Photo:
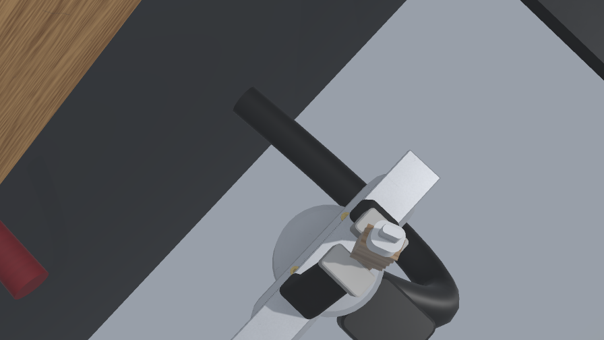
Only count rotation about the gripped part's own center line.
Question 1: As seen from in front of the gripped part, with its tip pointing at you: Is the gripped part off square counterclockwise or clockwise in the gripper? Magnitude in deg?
19° counterclockwise

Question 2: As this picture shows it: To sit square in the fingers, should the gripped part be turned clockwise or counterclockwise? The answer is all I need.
Clockwise

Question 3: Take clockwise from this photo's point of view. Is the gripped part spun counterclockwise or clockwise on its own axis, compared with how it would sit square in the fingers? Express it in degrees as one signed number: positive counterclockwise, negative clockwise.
+19

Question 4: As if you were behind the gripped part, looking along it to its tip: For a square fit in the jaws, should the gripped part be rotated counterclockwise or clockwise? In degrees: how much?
19° counterclockwise

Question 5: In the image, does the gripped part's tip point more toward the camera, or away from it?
Toward
